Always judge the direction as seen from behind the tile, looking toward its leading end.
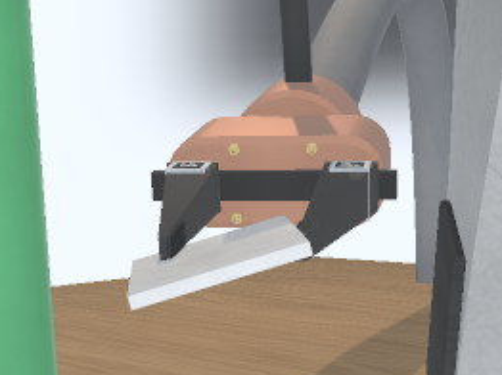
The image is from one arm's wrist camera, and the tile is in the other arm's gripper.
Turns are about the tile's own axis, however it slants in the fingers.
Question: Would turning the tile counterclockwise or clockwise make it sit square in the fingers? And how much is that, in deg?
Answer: 15° counterclockwise

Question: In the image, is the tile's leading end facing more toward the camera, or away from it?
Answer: Toward
